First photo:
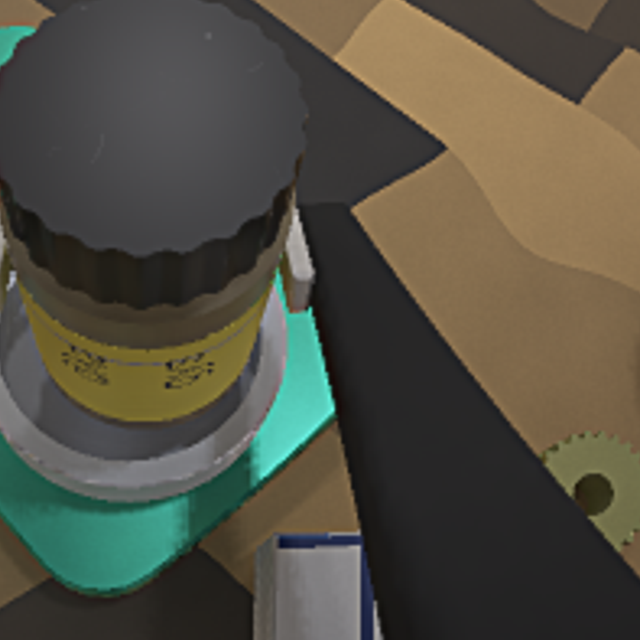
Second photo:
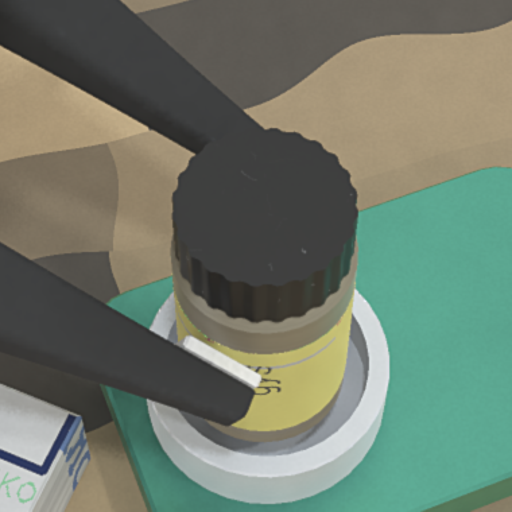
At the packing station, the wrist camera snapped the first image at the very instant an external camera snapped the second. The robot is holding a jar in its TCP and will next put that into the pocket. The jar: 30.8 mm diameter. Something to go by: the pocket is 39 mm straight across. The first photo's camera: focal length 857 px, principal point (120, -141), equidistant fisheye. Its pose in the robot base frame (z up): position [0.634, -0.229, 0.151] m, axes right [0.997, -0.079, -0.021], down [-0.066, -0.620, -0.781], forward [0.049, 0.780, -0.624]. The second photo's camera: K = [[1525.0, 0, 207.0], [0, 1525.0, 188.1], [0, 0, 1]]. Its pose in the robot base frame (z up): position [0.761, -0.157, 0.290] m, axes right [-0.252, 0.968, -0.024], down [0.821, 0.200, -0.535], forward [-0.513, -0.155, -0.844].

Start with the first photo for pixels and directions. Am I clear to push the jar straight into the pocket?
Yes. It's lined up and straight, so guide it straight in.
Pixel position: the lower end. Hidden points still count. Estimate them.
(145, 334)
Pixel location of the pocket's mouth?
(128, 335)
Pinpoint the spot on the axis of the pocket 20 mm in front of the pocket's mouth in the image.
(126, 284)
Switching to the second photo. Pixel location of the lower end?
(262, 370)
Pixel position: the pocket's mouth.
(266, 360)
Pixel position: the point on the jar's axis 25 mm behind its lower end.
(263, 308)
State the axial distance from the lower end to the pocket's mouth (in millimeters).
0.1
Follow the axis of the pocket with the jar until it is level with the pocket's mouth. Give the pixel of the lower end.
(262, 370)
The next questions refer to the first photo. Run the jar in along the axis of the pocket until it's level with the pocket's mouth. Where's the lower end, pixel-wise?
(145, 335)
